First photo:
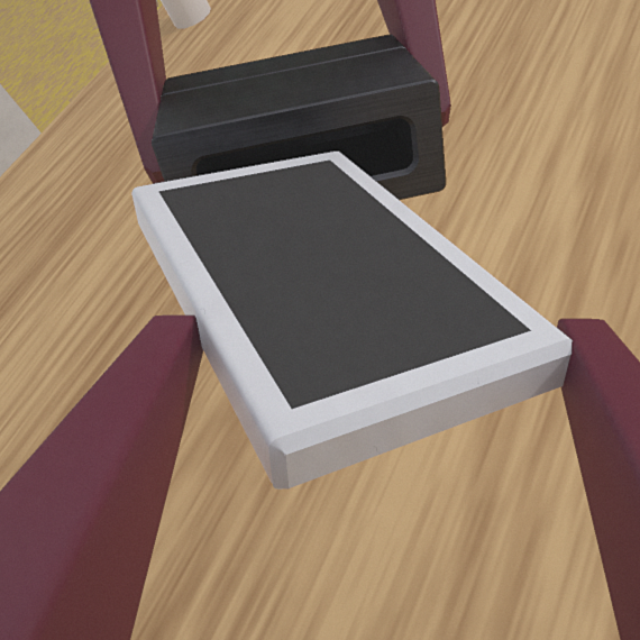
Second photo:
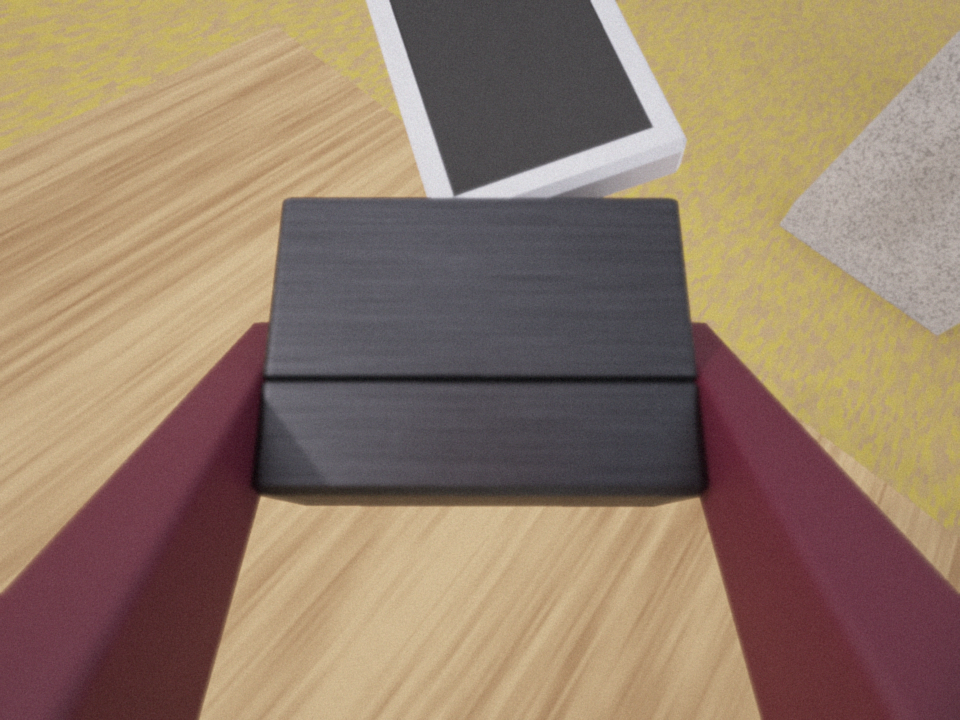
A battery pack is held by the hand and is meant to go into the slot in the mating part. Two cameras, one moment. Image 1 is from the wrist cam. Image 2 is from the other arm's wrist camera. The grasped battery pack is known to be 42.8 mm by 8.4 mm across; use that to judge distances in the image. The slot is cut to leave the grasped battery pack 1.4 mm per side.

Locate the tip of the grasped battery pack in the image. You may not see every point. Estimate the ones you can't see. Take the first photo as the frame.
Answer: (242, 185)

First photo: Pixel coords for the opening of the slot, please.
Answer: (307, 165)

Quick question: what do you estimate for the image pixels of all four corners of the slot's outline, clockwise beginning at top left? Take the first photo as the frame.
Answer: (192, 162), (410, 117), (415, 168), (208, 212)

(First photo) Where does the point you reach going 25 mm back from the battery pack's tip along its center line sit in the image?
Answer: (288, 239)

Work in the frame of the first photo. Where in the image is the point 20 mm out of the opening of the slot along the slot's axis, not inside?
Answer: (319, 206)

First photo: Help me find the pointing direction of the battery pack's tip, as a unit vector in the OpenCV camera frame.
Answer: [-0.46, -0.55, 0.70]

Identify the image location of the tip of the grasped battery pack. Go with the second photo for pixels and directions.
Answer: (563, 201)

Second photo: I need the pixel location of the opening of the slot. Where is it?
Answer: (480, 237)

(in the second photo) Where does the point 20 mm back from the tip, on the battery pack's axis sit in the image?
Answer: (526, 111)

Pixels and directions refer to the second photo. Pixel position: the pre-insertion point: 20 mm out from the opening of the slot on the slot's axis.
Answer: (480, 135)

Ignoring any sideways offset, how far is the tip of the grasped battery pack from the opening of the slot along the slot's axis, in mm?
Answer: 6.0 mm

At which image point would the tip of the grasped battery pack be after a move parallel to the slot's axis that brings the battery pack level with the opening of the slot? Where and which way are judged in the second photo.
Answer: (564, 233)

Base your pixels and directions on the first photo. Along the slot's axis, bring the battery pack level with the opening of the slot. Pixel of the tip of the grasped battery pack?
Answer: (241, 174)

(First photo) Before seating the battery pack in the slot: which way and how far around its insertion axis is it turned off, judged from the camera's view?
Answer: clockwise 8°

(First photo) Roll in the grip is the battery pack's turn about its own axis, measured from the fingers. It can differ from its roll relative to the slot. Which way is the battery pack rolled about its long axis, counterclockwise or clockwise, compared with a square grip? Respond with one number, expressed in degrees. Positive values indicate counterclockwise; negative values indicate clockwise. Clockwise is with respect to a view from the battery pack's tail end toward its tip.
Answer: -1

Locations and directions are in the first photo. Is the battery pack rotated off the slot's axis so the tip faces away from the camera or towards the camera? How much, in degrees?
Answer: 3° towards

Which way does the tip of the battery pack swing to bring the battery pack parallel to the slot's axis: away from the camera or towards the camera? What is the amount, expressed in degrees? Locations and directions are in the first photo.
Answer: 3° away

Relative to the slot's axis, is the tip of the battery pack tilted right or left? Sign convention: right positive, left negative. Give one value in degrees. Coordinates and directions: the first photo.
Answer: -17

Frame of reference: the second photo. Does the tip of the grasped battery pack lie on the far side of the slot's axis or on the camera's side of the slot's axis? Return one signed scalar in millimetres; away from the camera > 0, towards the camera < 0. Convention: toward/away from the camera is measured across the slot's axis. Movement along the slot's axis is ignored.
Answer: -0.1

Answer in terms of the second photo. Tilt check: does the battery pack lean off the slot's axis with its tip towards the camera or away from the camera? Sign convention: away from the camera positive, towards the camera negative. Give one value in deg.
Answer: -2
